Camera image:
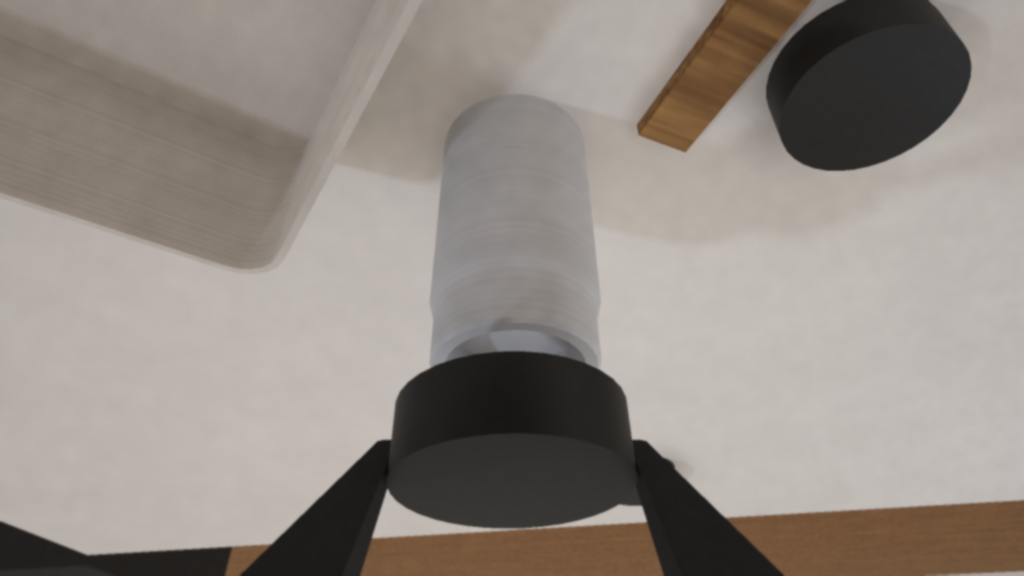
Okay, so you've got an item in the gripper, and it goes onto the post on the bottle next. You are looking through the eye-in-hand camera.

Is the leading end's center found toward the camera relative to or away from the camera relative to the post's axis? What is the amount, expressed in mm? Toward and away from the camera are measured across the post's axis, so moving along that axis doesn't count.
toward, 22.3 mm
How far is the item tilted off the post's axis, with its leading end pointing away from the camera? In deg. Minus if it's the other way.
1
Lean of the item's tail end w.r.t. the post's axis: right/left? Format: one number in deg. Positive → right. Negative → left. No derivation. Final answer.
1
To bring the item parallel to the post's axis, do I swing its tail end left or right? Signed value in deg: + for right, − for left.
-1
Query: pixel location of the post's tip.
(515, 369)
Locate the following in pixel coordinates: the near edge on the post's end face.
(515, 322)
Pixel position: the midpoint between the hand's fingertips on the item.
(511, 446)
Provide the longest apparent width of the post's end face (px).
165 px
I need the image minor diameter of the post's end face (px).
84 px
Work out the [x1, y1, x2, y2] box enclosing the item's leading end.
[395, 350, 626, 459]
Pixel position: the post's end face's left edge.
(433, 369)
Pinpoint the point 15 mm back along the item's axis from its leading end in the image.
(512, 469)
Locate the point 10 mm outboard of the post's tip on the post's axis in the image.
(515, 398)
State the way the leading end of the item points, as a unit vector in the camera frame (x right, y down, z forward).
[-0.01, -0.79, 0.62]
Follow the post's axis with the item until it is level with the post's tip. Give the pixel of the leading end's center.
(511, 328)
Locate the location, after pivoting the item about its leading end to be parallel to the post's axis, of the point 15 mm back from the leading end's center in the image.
(511, 469)
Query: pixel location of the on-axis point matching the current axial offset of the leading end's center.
(515, 448)
